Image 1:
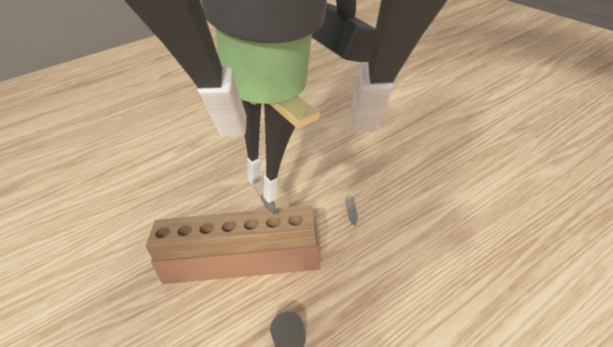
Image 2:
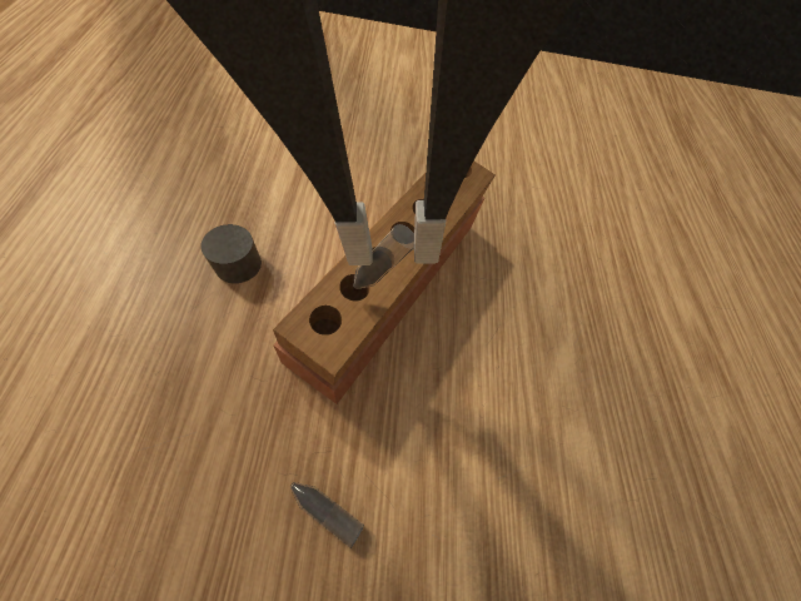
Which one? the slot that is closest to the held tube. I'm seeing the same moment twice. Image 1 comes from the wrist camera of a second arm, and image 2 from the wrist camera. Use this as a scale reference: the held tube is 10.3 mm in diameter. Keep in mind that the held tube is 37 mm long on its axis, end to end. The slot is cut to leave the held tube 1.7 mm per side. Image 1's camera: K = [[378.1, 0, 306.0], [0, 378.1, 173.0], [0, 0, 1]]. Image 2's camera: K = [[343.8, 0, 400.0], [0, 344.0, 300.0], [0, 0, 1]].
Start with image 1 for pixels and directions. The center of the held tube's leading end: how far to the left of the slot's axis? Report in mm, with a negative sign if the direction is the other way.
-2.9
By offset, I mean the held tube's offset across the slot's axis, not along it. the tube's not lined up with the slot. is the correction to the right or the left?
to the left
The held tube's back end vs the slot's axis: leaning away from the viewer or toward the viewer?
away
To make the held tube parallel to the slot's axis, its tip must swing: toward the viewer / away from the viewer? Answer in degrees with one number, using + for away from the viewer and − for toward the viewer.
18
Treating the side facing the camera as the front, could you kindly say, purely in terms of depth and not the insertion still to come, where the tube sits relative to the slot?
Behind it
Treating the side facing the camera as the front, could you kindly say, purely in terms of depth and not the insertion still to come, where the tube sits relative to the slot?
Behind it
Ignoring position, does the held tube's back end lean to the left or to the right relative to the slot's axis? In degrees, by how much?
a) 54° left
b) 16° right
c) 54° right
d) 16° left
d
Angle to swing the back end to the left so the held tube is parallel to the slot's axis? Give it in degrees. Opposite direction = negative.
-16
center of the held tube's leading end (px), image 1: x=275, y=214
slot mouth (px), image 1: x=273, y=222
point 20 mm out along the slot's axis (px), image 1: x=270, y=206
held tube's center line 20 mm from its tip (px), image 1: x=265, y=195
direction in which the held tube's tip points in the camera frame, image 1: [0.39, 0.84, 0.36]
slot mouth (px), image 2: x=354, y=287
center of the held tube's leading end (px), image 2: x=356, y=286
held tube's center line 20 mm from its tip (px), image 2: x=380, y=261
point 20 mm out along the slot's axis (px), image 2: x=358, y=265
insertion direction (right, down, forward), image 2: [-0.20, 0.41, 0.89]
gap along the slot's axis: 7.7 mm
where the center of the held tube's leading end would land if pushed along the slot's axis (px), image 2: x=354, y=294
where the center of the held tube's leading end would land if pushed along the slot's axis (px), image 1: x=276, y=220
